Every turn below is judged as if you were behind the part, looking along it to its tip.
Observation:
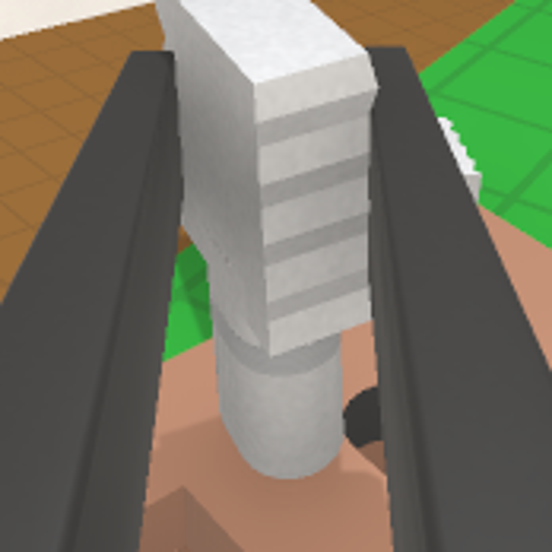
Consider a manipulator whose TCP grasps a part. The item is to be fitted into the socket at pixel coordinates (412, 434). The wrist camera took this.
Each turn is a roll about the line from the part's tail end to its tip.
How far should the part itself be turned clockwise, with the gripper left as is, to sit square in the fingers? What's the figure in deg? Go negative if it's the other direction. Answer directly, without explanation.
+25.3

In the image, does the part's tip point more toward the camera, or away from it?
Away
